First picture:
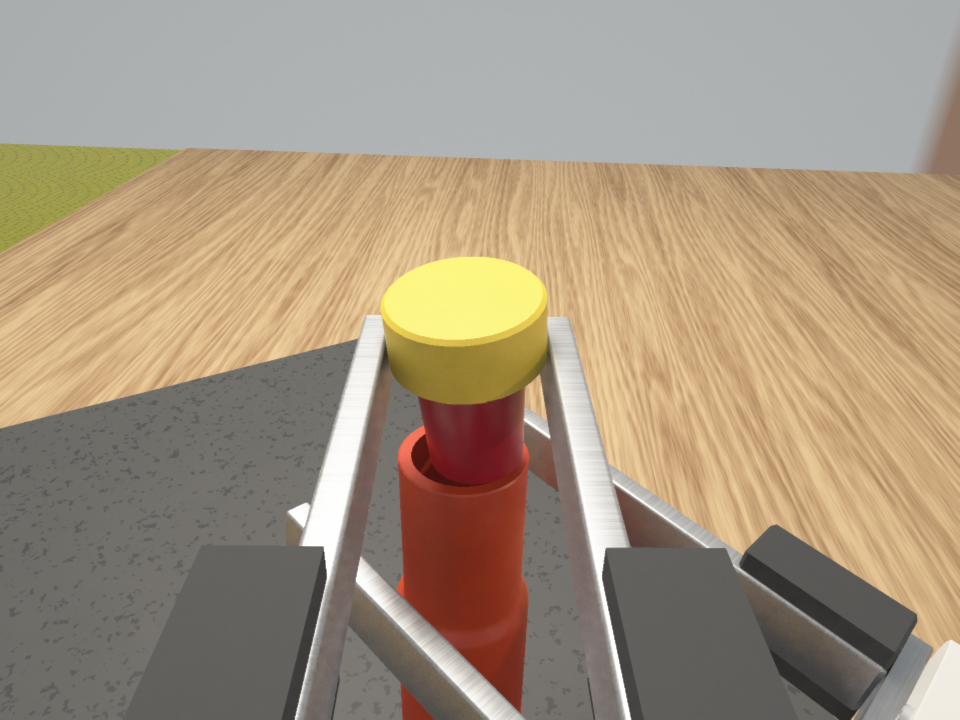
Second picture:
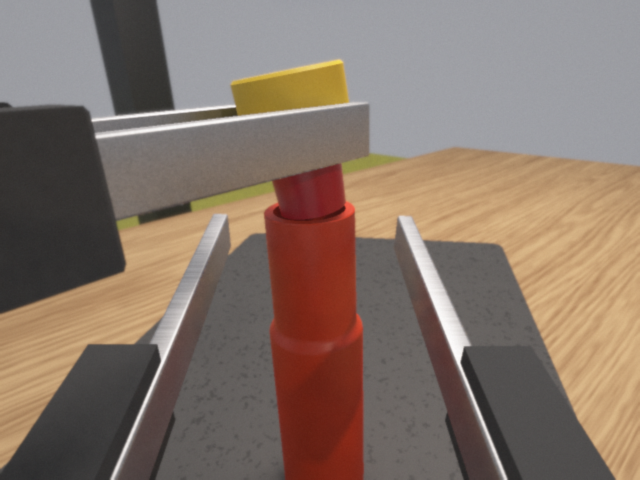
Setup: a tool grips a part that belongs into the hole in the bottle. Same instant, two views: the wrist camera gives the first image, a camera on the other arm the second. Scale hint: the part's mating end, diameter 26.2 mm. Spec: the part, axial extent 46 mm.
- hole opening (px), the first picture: [463, 453]
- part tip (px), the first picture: [476, 450]
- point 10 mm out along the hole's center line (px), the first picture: [463, 421]
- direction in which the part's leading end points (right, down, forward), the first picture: [0.06, 0.81, 0.59]
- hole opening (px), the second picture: [309, 209]
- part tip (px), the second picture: [313, 206]
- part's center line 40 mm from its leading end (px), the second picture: [290, 91]
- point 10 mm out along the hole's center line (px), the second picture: [307, 182]
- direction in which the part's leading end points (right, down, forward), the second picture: [0.18, 0.90, 0.39]
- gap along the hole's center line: 1.8 mm
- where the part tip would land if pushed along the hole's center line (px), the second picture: [313, 211]
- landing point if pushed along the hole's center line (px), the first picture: [476, 456]

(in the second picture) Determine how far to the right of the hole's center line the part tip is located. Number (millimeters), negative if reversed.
1.5

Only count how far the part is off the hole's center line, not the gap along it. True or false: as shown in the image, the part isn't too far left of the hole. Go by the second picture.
True

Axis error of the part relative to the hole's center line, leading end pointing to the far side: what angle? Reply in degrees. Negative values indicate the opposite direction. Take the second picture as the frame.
1

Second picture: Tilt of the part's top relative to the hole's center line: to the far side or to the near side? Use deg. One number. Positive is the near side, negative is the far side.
1

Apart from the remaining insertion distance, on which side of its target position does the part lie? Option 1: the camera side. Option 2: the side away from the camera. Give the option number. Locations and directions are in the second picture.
1

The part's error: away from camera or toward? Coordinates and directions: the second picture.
Toward the camera.

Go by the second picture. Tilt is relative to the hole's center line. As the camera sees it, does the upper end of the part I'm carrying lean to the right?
No

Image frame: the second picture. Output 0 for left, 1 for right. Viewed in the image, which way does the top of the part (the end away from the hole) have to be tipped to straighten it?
1
